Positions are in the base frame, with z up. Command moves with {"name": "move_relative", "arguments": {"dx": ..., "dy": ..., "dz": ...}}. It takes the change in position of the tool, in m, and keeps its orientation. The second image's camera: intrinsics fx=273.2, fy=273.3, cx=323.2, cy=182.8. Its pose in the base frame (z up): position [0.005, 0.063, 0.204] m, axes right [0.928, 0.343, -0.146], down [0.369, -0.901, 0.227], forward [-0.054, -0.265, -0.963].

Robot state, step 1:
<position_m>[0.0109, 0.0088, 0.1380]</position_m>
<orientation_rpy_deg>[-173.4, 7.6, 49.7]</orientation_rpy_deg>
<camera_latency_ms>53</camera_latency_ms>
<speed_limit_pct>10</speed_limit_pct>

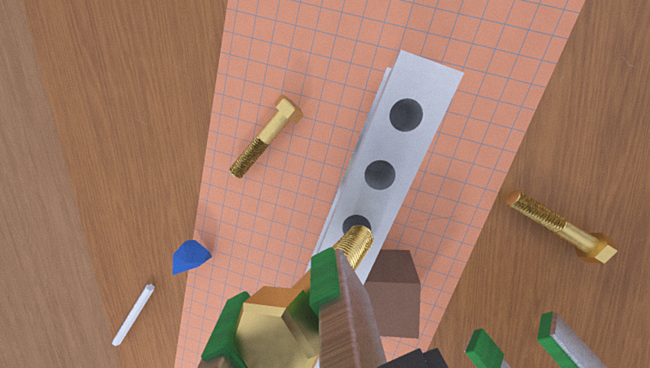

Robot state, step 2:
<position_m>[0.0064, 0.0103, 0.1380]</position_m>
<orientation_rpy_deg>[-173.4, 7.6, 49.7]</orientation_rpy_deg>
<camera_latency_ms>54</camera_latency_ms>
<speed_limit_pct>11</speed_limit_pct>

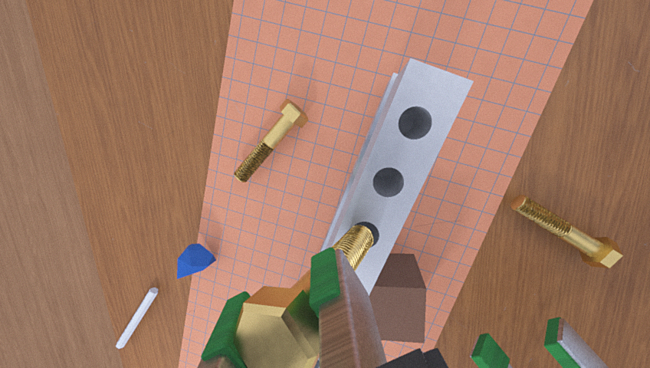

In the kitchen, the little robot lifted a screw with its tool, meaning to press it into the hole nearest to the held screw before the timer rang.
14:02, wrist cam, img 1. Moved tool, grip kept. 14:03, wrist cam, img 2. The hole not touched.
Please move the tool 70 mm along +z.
{"name": "move_relative", "arguments": {"dx": 0.0000, "dy": 0.0000, "dz": 0.0700}}
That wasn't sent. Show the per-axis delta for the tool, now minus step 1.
[-0.0045, 0.0015, 0.0000]
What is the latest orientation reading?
[-173.4, 7.6, 49.7]
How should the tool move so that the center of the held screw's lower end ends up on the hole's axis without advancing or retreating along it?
{"name": "move_relative", "arguments": {"dx": 0.0015, "dy": 0.0011, "dz": 0.0000}}
